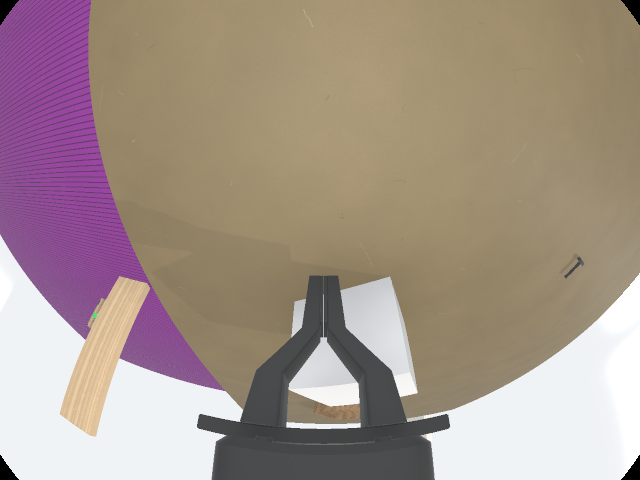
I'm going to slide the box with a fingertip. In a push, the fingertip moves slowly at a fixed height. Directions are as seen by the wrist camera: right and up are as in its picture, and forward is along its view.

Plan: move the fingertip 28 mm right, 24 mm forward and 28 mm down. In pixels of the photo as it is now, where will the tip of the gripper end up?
(367, 321)

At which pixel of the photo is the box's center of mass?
(358, 351)

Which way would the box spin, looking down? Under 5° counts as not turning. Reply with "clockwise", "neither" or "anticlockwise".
clockwise
